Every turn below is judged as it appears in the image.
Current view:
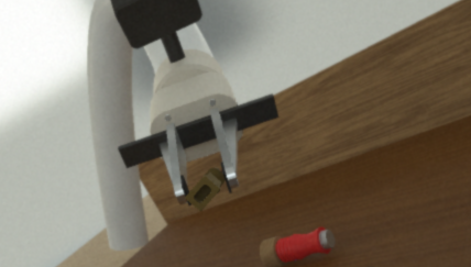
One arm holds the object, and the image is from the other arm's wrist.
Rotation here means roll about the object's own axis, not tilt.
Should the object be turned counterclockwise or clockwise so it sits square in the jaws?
clockwise
